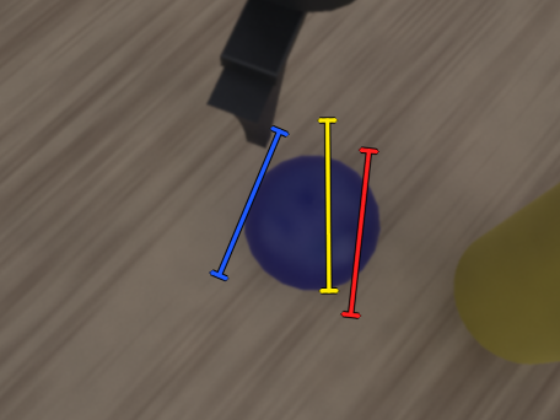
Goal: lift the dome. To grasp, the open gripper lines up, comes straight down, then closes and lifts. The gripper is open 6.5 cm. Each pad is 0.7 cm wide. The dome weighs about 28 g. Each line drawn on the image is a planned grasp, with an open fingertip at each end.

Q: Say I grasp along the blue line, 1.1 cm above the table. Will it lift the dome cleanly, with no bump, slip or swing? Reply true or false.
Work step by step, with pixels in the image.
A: Open fingertips: (219, 275) and (279, 131)
Way in: clear.
The fingers overlap it by 0.6 cm from their tips.
They only catch its edge, so the first finger pushes it aside.
Answer: false
